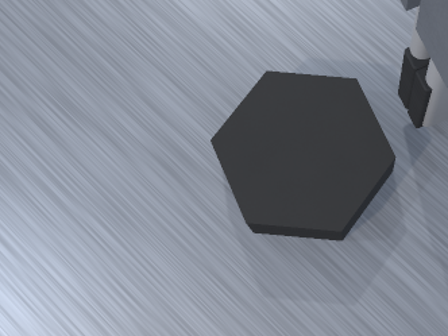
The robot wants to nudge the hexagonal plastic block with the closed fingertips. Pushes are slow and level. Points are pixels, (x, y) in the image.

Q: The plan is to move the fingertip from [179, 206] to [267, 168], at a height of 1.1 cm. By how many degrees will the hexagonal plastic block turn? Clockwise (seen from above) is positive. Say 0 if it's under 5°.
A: 0
